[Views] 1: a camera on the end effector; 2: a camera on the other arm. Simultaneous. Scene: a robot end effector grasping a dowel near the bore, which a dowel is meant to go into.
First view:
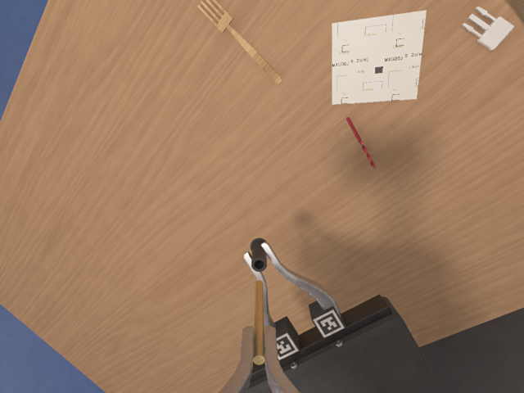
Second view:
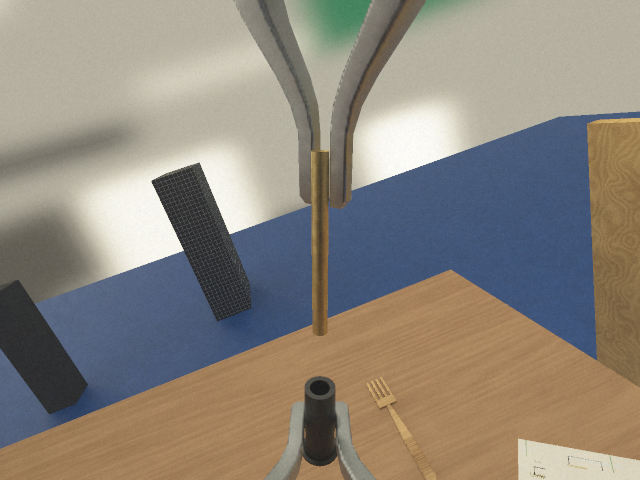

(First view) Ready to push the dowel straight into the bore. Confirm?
Yes. It's lined up and straight, so push it straight in.
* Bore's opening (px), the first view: (259, 264)
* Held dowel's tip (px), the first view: (259, 283)
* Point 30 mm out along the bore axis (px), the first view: (259, 292)
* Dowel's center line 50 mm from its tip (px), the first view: (259, 355)
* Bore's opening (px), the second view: (319, 387)
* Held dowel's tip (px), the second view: (320, 331)
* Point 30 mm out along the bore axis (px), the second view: (319, 306)
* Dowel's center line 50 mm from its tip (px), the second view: (320, 161)
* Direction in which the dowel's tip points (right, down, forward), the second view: [0.00, 0.93, 0.36]
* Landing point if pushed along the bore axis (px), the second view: (320, 387)
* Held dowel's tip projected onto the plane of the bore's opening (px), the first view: (259, 264)
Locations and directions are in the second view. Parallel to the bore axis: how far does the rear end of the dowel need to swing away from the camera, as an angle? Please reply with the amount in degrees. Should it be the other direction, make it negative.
0.0
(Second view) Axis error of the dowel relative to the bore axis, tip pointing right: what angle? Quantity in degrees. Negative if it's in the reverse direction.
0.0
